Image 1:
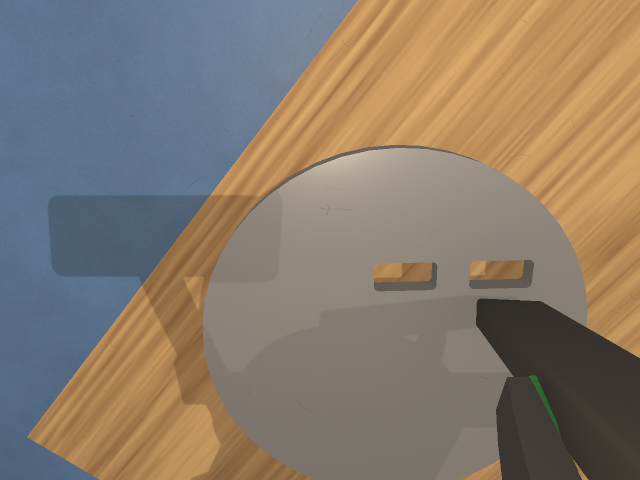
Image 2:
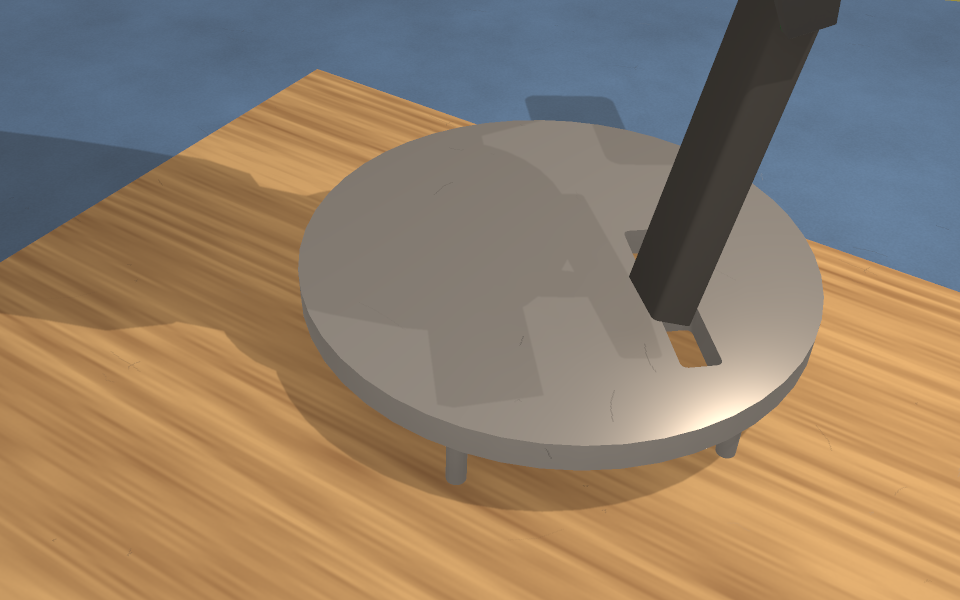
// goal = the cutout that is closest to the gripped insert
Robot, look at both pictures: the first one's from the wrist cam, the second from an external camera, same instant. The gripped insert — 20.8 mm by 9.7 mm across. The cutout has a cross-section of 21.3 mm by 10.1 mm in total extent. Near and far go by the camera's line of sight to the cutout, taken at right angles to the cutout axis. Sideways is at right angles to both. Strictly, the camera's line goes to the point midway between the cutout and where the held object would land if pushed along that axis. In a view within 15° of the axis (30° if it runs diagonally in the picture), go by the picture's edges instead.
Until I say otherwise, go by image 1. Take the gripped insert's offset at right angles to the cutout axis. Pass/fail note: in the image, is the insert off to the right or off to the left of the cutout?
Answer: Off to the left

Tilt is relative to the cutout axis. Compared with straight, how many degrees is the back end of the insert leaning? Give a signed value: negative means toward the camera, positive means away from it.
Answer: -17.6°

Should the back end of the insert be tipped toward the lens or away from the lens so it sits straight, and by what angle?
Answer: Away from the lens, 17.6°

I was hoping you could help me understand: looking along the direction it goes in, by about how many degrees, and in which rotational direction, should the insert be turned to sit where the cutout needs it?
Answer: 1.6° counterclockwise

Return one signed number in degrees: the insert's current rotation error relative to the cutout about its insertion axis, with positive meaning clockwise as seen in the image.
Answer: 1.6

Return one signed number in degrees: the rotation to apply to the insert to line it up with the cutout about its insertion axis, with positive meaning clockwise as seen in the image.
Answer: -1.6

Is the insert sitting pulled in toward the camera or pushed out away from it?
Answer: Pushed out away from the camera, 6.5 mm.
